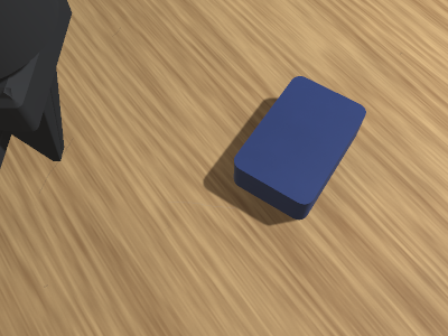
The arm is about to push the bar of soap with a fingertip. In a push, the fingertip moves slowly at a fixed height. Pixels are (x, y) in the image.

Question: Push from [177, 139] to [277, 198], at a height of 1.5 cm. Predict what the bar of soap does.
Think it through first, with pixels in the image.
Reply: In the image, it goes mostly right.
The center of mass is at [299, 145].
The push's line passes below the center of mass.
Pushing right, below the center of mass, turns it counterclockwise.
Answer: It slides, and turns counterclockwise by about 30° (seen from above).
